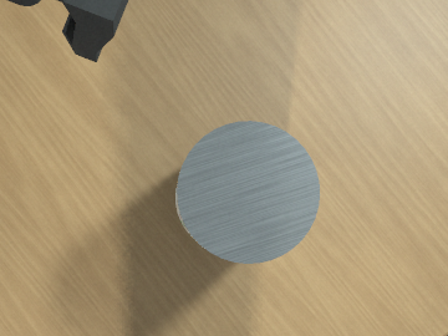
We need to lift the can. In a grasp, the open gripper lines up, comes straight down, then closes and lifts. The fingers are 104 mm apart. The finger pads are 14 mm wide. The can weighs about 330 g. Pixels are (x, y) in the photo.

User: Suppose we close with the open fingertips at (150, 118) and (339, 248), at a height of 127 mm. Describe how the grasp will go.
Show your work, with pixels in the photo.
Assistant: Way in: clear.
Between the pads: nothing. They close 5 mm short of it.
Answer: The fingers miss it, and close on air.
